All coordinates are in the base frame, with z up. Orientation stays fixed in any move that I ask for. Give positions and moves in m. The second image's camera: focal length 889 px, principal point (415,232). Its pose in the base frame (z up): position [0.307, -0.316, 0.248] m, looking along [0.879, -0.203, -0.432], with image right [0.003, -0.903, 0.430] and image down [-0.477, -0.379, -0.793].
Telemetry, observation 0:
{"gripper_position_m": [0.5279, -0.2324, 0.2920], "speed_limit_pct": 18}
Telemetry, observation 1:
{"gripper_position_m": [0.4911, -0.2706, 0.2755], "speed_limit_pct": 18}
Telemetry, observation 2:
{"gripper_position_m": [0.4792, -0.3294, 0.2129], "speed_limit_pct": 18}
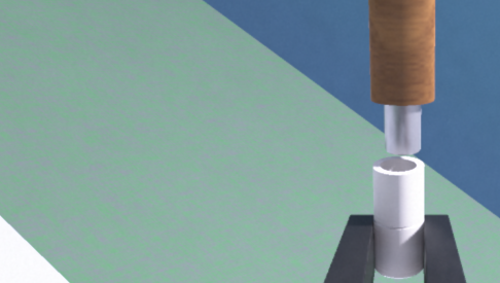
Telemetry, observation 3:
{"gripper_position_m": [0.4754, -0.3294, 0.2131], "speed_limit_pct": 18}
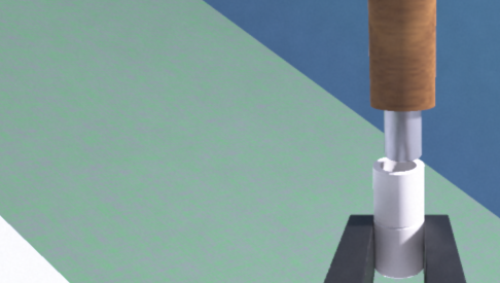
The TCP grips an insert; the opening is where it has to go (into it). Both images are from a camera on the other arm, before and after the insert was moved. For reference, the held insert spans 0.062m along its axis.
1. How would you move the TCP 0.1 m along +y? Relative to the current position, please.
[0.0000, 0.1000, 0.0000]
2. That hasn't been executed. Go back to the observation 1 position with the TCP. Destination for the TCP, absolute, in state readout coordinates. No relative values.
[0.4911, -0.2706, 0.2755]
